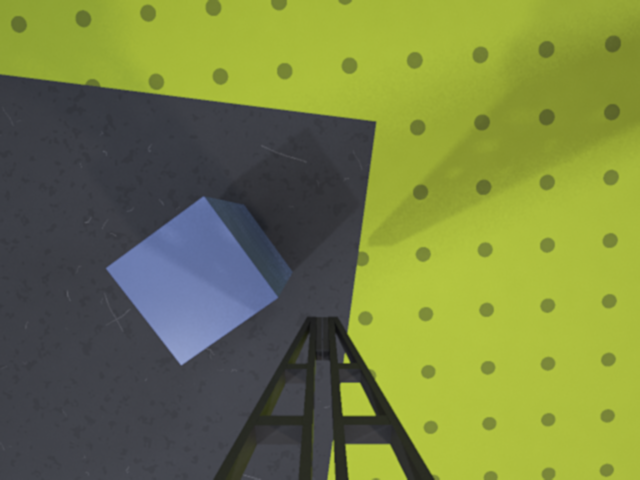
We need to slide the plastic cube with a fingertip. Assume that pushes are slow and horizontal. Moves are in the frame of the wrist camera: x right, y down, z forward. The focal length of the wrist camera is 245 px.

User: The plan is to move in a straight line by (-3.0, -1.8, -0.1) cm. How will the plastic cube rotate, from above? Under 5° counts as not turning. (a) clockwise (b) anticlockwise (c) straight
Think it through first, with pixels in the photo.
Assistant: The push goes from (322, 321) to (253, 281).
In the photo, it goes mostly left.
The center of mass is at (218, 270). Projected to the push's height, it's at (202, 278).
The push's line passes above the center of mass.
Pushing left, above the center of mass, turns it counterclockwise.
Answer: b
